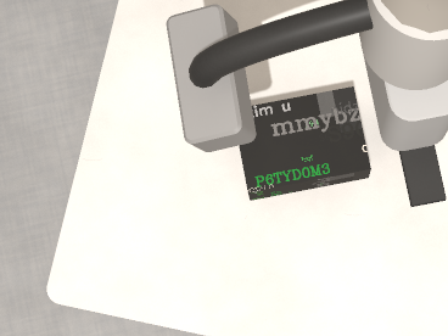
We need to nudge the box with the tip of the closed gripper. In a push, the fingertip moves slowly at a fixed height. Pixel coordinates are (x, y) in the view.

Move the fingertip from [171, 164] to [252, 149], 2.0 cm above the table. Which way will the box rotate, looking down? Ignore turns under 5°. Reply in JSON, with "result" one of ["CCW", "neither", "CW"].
{"result": "neither"}

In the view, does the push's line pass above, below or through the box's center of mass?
Through it

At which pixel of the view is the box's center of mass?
[301, 144]

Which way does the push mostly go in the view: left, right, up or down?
right
